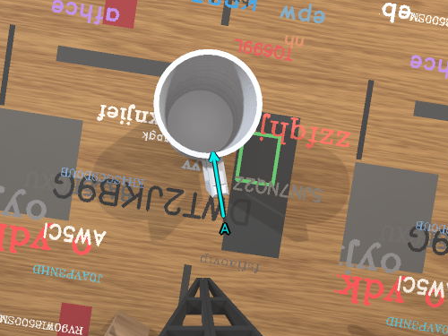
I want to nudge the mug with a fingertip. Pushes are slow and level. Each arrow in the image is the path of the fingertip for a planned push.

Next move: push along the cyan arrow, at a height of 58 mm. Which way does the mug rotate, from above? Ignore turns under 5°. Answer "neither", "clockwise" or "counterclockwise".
neither

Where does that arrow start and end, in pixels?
From (223, 216) to (213, 153)
